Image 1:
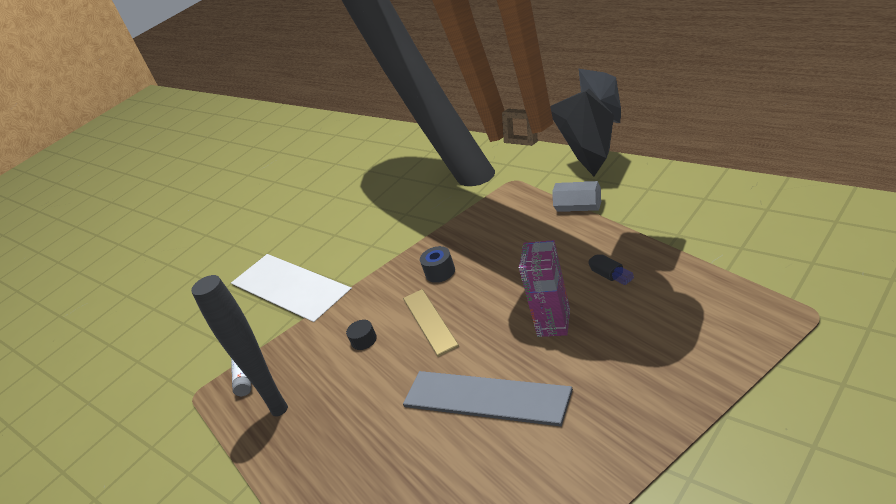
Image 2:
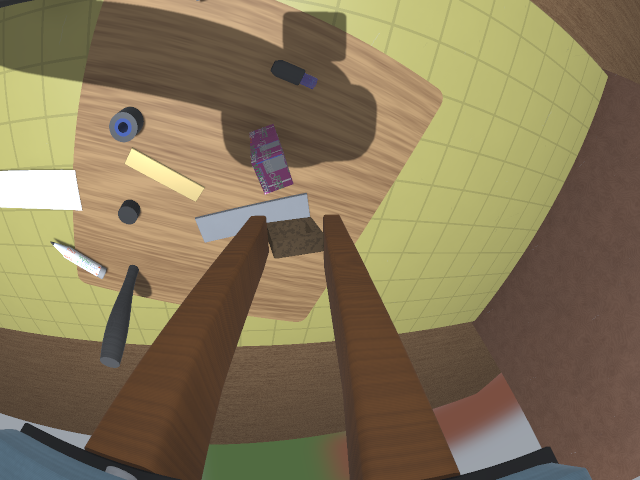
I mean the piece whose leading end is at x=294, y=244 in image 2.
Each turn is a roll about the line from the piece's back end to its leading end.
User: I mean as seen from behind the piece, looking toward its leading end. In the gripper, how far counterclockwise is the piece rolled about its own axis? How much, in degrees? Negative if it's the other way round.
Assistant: 16
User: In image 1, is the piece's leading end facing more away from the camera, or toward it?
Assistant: Toward
